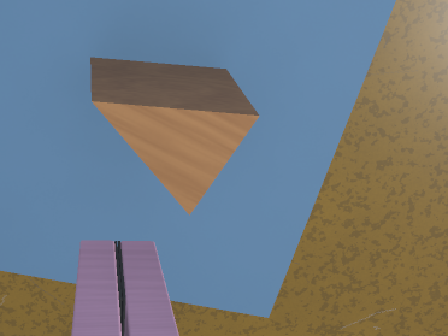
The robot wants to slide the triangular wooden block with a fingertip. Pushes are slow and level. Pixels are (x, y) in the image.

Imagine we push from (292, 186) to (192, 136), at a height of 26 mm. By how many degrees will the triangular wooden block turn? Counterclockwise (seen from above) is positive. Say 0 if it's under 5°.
0
